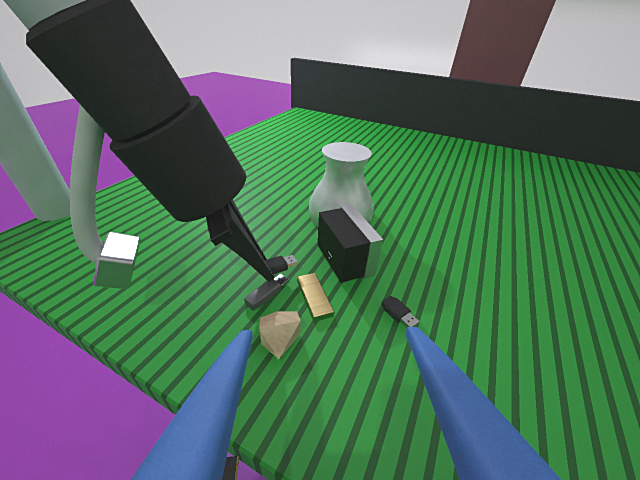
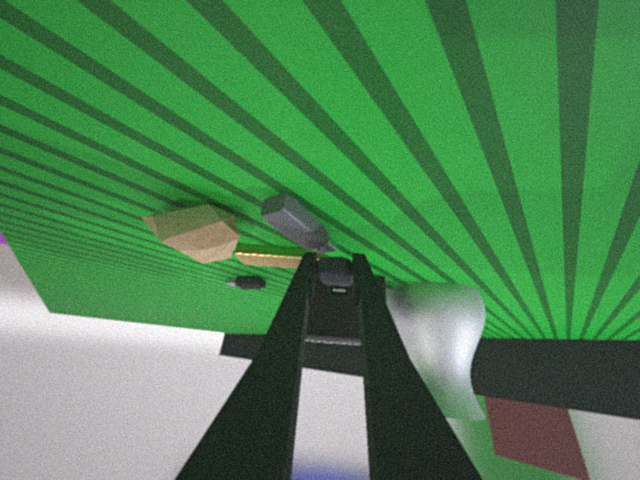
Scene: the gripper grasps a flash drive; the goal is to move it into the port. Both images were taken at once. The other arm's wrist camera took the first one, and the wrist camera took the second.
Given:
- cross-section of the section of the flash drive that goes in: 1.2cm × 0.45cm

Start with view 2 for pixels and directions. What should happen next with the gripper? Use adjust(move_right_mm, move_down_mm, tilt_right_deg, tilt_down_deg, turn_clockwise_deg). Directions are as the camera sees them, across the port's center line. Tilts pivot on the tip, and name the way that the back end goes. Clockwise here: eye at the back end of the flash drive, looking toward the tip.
adjust(0.4, -3.8, 8, -3, 2)
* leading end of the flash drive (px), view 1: [295, 259]
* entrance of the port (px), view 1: [329, 254]
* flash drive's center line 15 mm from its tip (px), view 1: [281, 263]
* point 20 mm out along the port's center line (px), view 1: [312, 258]
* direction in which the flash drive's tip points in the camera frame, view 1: [0.86, -0.23, 0.46]
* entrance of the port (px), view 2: [339, 291]
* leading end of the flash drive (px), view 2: [340, 281]
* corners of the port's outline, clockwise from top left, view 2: [331, 287], [347, 288], [347, 295], [330, 294]
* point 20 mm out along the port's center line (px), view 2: [340, 284]
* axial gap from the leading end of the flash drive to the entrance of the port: 39.4 mm
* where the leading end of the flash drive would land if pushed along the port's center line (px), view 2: [338, 296]
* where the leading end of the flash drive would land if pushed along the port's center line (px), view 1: [329, 251]
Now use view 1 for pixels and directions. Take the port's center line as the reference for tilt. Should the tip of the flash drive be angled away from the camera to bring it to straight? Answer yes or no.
no
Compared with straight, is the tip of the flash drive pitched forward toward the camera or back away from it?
The tip is pitched back away from the camera.
